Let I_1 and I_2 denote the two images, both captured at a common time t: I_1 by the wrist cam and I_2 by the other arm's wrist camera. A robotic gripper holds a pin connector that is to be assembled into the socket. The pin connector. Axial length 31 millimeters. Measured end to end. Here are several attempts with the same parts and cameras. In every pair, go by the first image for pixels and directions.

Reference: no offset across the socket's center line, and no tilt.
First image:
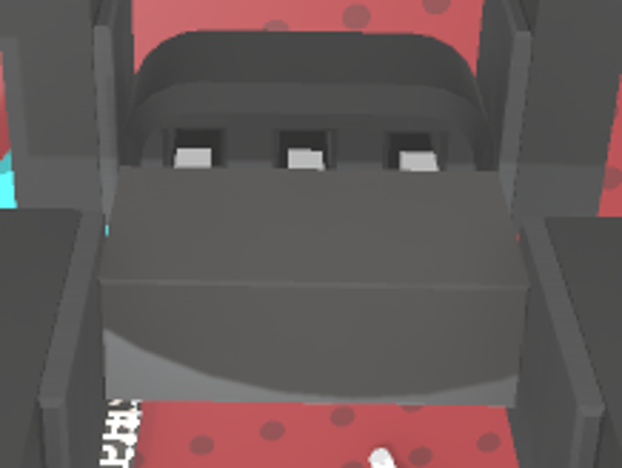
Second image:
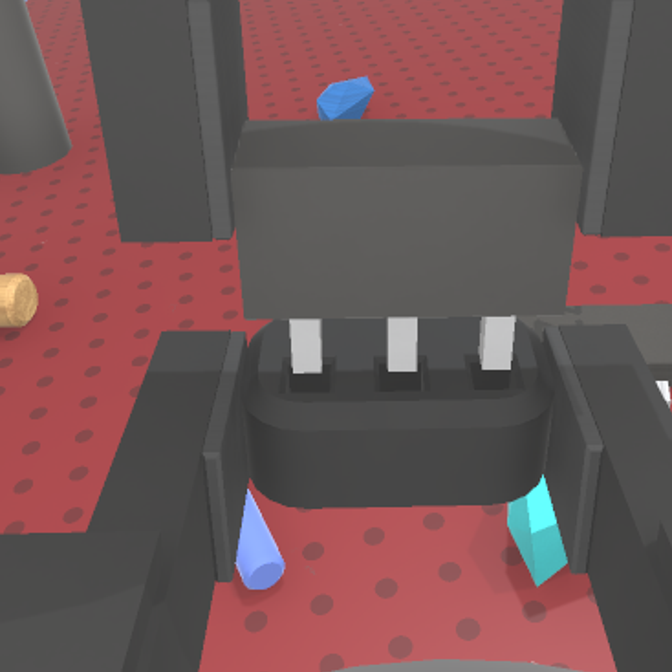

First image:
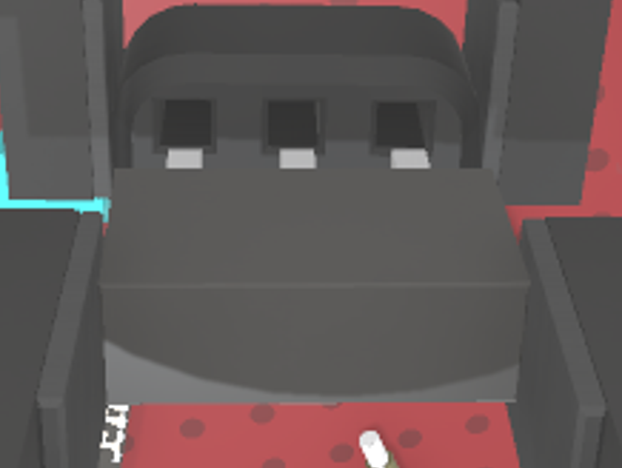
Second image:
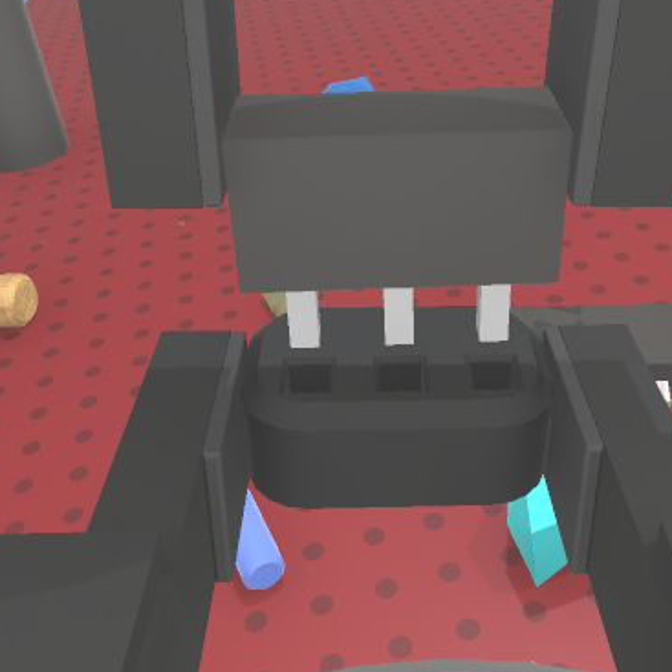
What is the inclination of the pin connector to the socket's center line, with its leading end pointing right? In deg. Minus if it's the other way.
-1
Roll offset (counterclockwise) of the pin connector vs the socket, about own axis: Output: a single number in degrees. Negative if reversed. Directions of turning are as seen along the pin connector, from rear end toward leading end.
0
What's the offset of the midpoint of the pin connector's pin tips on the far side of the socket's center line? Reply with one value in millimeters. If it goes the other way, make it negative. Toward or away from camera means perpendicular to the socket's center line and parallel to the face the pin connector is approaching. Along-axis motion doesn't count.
2.1

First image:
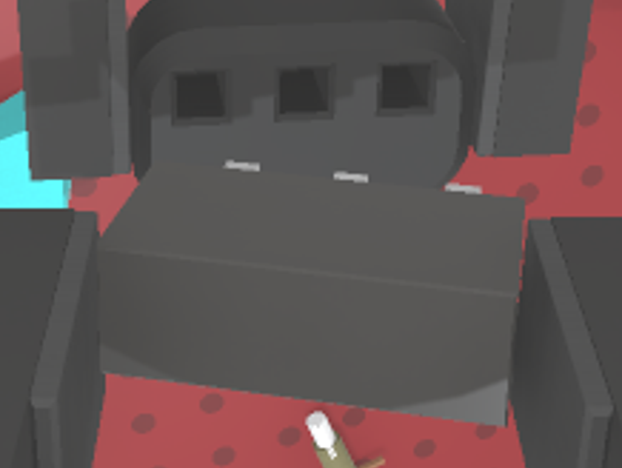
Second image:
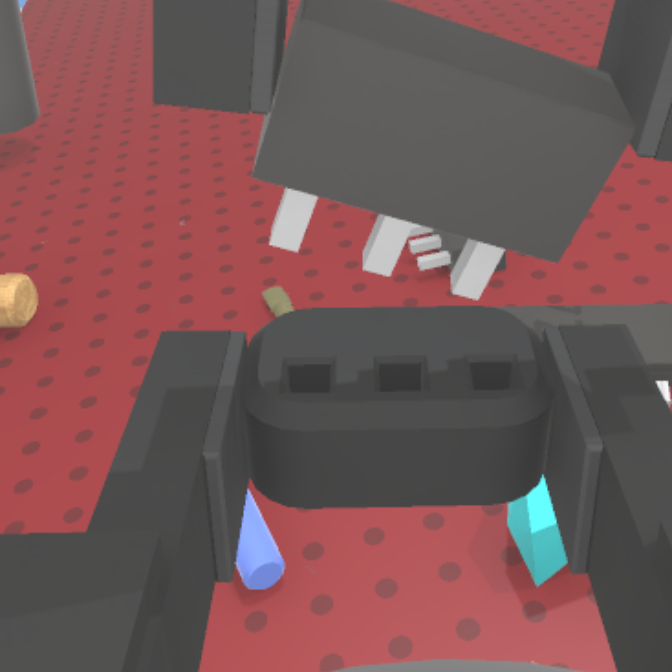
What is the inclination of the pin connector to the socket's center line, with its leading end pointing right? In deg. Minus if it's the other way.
16
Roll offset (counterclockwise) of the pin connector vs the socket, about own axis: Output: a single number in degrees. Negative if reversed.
0
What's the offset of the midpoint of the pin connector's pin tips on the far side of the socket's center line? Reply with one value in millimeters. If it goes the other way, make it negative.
5.7
